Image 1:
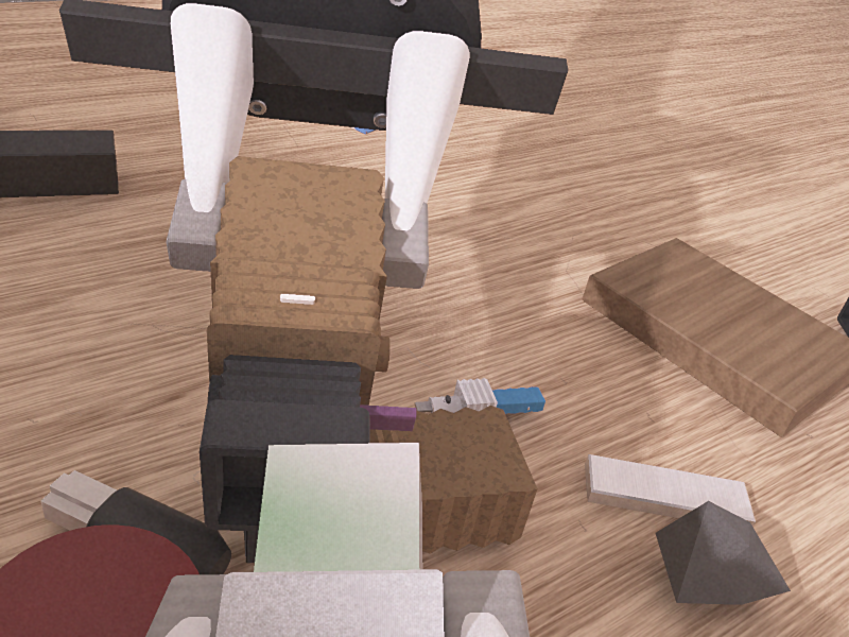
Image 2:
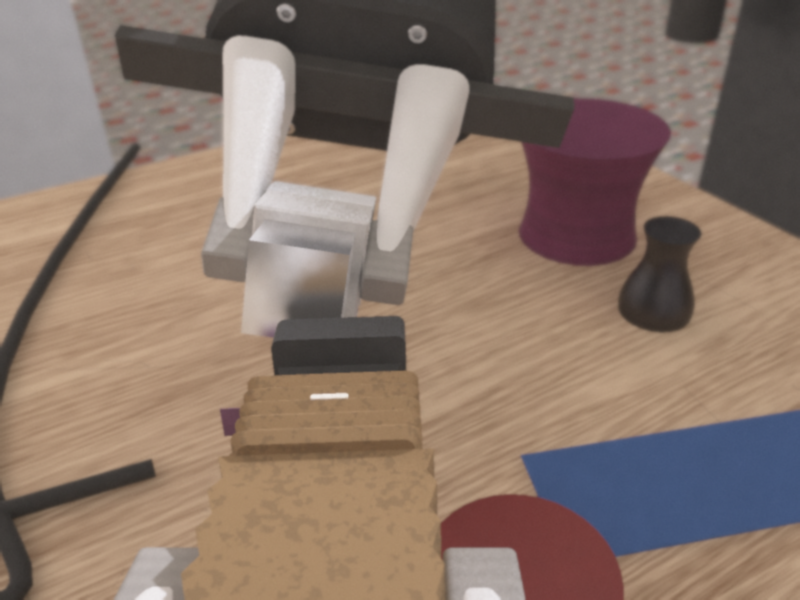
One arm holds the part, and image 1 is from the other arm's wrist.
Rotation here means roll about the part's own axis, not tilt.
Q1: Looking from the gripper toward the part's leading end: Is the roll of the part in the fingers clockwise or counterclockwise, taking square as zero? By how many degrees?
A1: 1° counterclockwise
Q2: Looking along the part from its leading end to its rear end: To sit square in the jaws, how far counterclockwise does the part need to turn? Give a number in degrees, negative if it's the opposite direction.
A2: 1
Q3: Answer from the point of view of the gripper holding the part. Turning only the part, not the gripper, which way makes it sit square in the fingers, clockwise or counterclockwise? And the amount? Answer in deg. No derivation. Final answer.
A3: 1° clockwise
